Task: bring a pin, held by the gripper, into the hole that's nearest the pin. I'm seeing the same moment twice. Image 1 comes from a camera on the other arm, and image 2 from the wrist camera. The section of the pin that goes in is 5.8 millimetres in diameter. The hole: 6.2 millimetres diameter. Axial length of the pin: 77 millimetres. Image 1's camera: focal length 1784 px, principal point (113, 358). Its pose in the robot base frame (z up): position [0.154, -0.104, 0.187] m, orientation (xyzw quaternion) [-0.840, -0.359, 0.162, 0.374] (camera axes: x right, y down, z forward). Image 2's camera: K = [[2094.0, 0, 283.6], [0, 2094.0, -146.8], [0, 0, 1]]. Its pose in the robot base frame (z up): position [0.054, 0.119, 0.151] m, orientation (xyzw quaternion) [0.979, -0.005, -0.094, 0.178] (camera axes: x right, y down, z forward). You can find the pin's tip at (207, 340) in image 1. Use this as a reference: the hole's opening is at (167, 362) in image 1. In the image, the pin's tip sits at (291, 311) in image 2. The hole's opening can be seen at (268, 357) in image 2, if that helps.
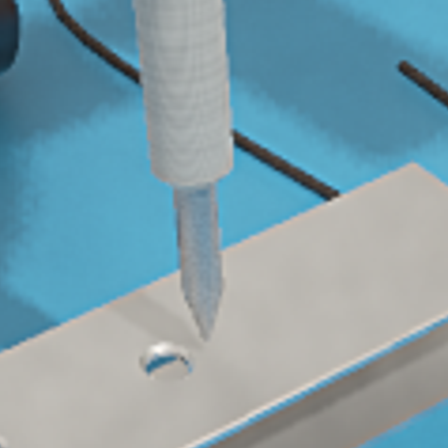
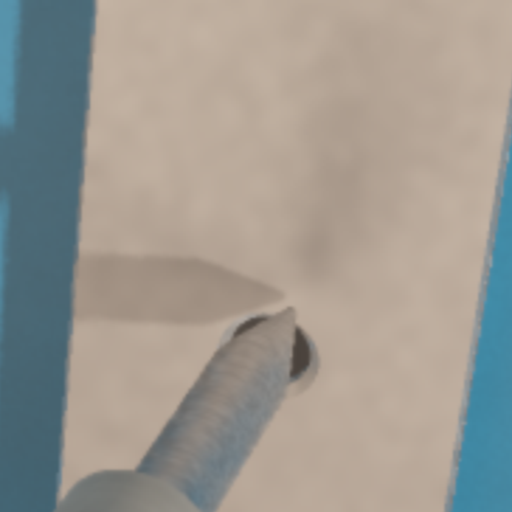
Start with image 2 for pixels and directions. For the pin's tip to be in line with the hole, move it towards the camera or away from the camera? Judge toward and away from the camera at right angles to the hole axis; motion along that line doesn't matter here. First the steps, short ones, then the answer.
Image 2: tip at (291, 311), hole at (268, 357)
Image 1: tip at (207, 340), hole at (167, 362)
Let g be the gap along the axis, d the offset away from image 2's camera, and s the offset to the right in image 2
s ≈ 0.6 mm
In image 2 it looks -3.6 mm out along the axis: 0.59 g + 0.81 d = -3.6
In image 1 it looks 3.1 mm out along the axis: 0.74 g - 0.31 d - 0.59 s = 3.1
Solving: g = 2.1 mm, d = -6.0 mm
Answer: away
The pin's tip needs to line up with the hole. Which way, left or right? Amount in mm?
left, 0.6 mm
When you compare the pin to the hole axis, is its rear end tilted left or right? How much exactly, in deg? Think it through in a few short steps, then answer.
Tip at (291, 311)
20 mm back along its center line: (187, 472)
If it were straight, that would be at (235, 483)
The difference has a component of 48.9 px left
At about 15.53 px/mm, that's 48.9 / 15.53 = 3.1 mm
Its rear end leans asin(3.1 / 20) = 9° that way, so its tip points right
Answer: left, 9°
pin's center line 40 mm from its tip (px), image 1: (184, 79)
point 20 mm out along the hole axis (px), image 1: (169, 249)
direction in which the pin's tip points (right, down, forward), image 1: [0.10, 0.82, 0.56]
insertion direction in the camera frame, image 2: [0.18, -0.35, 0.92]
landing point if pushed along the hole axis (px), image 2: (296, 295)
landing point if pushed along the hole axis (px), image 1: (206, 352)
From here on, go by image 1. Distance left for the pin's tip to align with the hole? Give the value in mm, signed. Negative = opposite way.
5.5
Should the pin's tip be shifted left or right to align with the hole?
left
